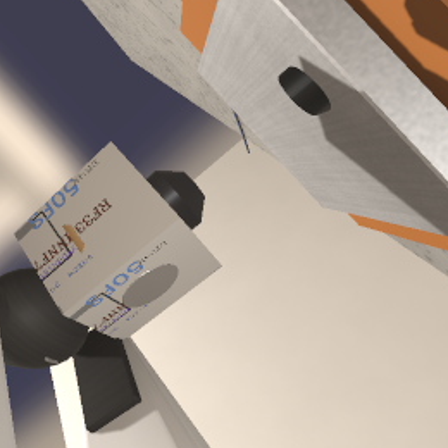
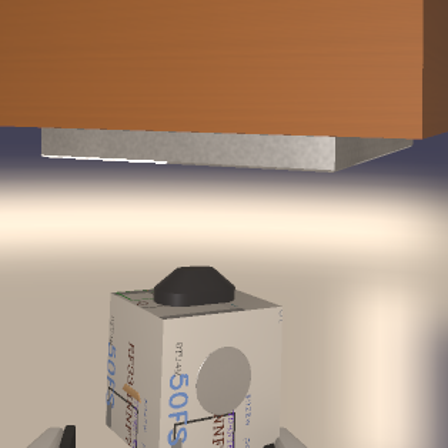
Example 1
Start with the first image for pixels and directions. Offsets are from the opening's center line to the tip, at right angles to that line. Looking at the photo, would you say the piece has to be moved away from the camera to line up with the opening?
No
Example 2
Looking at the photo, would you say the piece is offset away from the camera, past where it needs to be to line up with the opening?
Yes
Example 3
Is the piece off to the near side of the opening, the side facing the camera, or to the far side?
far
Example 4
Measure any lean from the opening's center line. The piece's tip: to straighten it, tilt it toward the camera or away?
Toward, by 3°.
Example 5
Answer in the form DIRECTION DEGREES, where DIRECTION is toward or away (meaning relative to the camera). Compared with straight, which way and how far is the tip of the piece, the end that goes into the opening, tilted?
away 3
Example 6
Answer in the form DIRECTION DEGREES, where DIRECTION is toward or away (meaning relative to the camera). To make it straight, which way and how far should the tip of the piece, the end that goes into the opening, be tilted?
toward 3
